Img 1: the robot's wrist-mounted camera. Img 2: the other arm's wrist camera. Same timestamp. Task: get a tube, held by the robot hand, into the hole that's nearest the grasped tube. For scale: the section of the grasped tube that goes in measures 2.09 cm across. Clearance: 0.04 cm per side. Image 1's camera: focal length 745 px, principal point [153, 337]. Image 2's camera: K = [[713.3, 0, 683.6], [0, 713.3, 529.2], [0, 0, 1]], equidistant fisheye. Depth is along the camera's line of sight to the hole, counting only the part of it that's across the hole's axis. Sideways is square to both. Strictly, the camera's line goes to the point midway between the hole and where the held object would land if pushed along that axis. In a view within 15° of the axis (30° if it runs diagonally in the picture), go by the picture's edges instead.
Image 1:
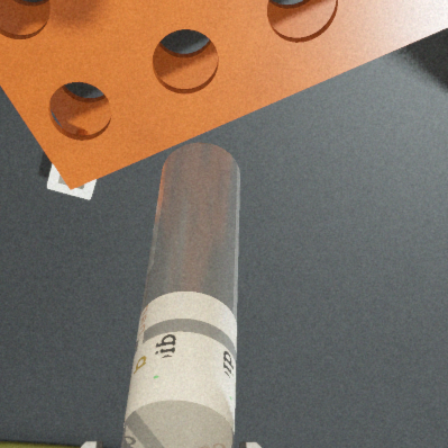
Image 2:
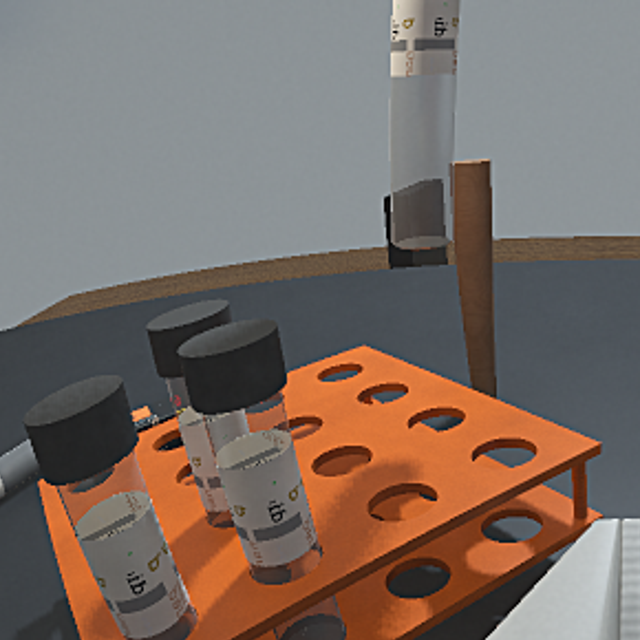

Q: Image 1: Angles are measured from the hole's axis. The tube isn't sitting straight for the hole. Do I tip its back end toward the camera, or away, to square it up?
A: Toward
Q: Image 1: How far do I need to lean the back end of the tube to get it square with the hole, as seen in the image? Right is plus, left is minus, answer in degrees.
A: 4°
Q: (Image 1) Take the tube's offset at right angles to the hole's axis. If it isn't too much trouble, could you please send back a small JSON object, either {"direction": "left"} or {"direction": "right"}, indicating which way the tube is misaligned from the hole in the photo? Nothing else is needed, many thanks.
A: {"direction": "right"}
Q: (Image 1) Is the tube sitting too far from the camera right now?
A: Yes
